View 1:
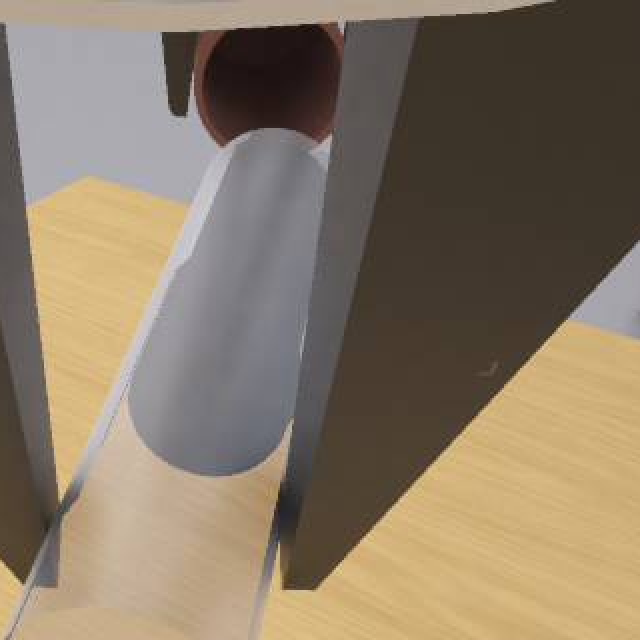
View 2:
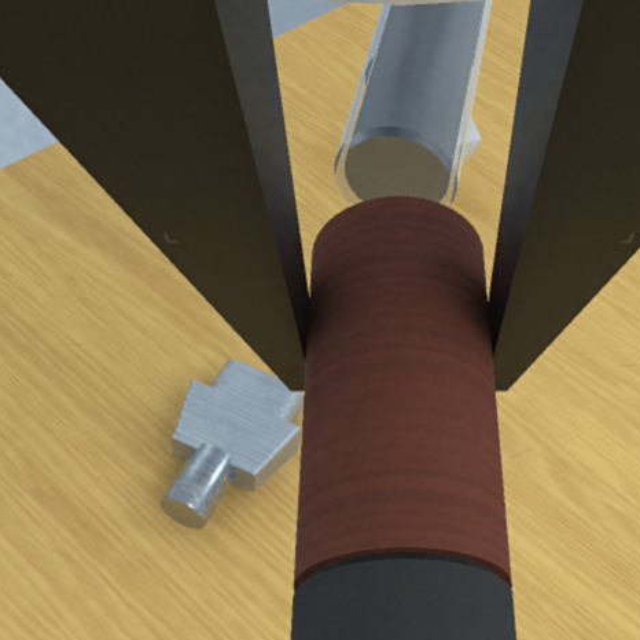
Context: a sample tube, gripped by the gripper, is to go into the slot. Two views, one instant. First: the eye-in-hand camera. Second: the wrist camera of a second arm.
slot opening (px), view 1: (272,85)
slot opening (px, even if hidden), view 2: (397,260)
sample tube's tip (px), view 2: (394,183)
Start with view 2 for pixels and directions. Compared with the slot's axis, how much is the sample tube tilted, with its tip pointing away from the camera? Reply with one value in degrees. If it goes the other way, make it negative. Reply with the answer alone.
-2
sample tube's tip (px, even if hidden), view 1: (273,198)
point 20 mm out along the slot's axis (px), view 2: (396,162)
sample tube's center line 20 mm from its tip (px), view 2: (413,106)
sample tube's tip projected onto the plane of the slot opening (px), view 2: (396,298)
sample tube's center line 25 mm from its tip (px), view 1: (250,273)
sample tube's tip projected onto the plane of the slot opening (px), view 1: (264,139)
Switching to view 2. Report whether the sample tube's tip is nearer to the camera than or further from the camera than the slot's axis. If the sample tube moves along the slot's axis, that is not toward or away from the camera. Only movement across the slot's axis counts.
further
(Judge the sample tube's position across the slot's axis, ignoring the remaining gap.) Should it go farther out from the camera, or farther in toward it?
Farther in toward the camera, 8 mm.
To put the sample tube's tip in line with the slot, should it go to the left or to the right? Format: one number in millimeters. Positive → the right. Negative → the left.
0
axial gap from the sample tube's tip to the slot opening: 24 mm
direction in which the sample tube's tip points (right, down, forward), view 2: [-0.16, 0.83, -0.54]
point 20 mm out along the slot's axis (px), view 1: (280,129)
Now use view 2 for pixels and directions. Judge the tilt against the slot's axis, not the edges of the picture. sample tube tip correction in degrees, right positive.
10
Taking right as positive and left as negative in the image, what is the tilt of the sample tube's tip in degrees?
-10°
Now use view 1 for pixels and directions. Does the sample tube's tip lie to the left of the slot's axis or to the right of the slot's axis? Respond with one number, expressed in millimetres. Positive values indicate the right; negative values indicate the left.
-3
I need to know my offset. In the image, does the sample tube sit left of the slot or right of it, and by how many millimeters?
Left of it, 3 mm
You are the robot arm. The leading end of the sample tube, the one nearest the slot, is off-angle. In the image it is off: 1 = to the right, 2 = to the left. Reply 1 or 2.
1
